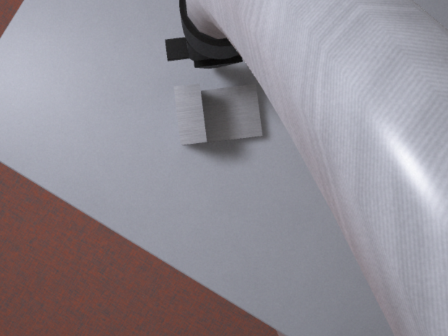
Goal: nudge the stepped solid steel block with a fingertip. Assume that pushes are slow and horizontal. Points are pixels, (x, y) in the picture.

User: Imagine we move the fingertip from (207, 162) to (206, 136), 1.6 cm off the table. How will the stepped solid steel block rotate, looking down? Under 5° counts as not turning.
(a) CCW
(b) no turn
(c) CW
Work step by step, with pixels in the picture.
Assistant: In the picture, it goes mostly up.
The center of mass is at (205, 115).
The push's line passes through the center of mass.
Pushing up, through the center of mass, slides it with almost no turn.
Answer: b
